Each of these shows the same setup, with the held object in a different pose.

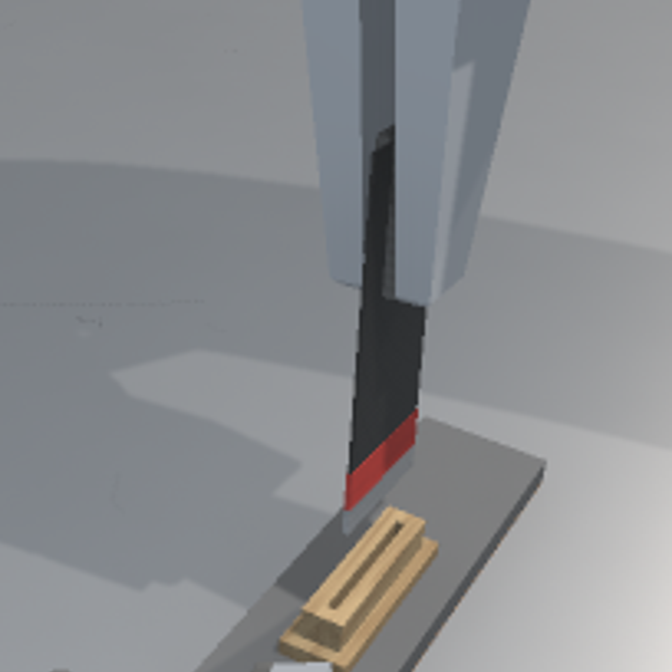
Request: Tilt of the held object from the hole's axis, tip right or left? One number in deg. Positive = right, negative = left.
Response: 2
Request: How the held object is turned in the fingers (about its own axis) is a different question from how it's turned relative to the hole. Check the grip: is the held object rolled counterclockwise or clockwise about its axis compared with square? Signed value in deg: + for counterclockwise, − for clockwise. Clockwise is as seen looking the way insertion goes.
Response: 0
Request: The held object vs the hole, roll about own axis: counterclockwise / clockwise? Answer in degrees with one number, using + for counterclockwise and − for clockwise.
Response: 0
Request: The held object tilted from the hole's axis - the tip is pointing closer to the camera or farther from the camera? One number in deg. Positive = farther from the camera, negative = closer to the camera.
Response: -4
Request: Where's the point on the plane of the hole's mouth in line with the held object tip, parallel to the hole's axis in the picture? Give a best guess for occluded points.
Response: [373, 535]

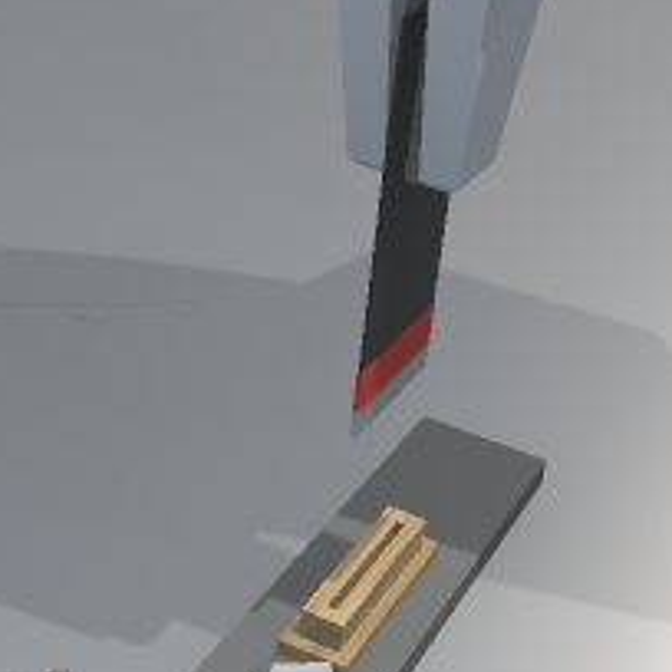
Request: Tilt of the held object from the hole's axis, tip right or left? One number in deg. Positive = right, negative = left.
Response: 0
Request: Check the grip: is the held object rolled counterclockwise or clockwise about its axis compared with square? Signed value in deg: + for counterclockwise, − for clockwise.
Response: 0
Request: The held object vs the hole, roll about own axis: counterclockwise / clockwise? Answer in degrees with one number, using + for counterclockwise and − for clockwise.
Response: 0
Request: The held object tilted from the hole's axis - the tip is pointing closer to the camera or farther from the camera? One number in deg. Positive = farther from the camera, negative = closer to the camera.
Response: 0
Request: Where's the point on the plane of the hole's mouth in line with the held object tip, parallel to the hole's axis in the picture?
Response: [367, 562]
